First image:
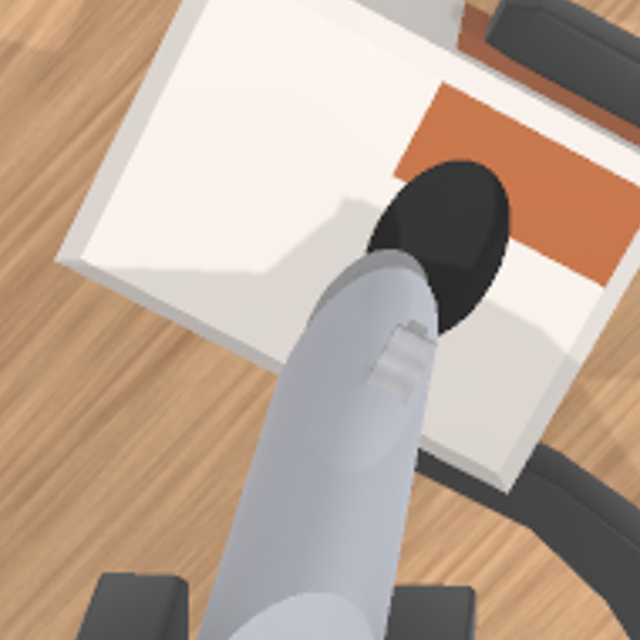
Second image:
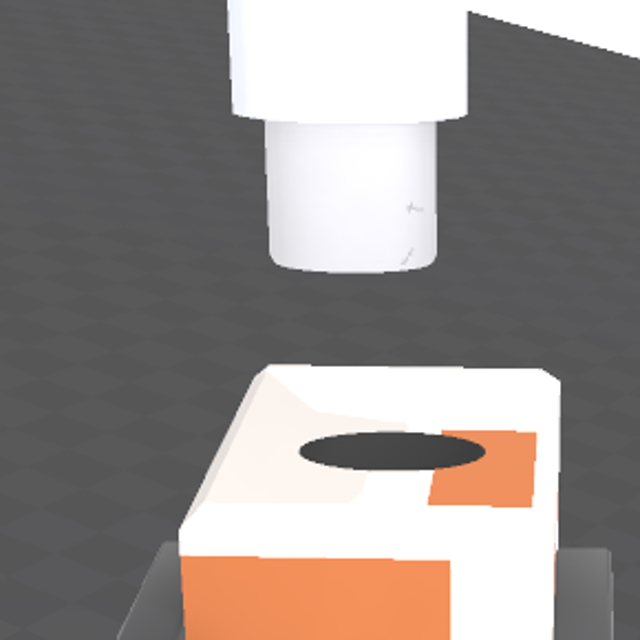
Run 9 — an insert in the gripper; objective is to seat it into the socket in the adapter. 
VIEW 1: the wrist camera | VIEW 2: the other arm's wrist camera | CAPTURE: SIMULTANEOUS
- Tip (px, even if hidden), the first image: [364, 330]
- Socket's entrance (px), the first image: [435, 252]
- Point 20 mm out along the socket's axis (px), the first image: [416, 357]
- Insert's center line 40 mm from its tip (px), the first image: [298, 598]
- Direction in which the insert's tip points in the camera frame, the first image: [0.06, -0.42, 0.90]
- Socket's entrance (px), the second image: [392, 451]
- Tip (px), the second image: [353, 261]
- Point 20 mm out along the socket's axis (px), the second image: [386, 151]
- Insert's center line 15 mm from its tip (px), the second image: [347, 27]
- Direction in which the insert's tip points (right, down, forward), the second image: [-0.01, 0.92, 0.39]
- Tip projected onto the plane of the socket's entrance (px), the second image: [358, 437]
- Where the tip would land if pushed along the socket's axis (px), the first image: [379, 268]
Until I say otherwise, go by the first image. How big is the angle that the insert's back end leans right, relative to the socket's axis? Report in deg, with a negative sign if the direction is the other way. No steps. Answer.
0
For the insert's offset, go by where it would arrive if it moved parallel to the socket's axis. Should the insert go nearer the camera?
Yes
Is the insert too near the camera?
No
